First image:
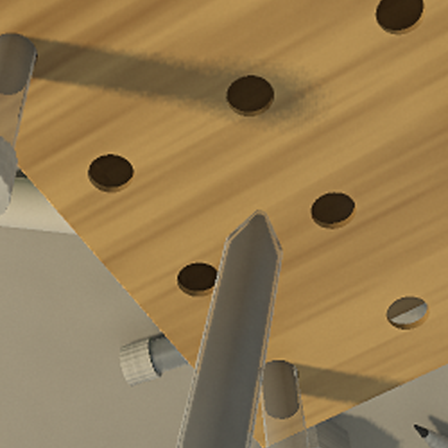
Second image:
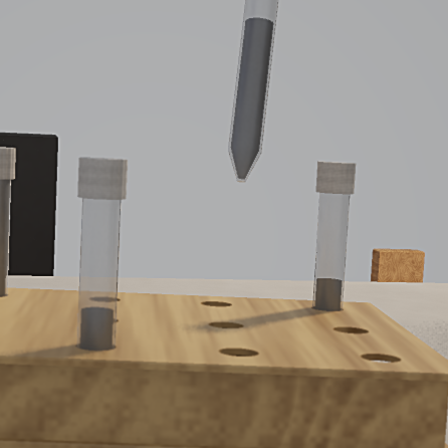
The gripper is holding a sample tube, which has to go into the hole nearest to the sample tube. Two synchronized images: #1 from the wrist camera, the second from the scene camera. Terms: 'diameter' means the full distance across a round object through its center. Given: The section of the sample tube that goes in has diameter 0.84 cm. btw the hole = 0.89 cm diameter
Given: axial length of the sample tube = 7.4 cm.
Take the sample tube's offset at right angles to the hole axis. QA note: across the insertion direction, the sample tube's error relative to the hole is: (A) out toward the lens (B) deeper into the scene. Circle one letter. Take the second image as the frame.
B
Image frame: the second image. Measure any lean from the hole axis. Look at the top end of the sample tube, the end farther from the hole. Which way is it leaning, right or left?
Right
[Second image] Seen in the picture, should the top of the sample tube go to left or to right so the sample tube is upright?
left
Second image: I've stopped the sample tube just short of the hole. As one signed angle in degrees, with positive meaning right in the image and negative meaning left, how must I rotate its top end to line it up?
-3°
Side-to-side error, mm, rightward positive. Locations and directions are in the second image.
1.8 mm
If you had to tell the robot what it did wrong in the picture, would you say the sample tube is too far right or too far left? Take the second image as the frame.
I'd say it's too far right.
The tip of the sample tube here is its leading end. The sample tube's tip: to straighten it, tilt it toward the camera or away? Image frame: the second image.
Away, by 13°.
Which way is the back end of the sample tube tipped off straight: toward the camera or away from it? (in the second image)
The back end is tipped away from the camera.
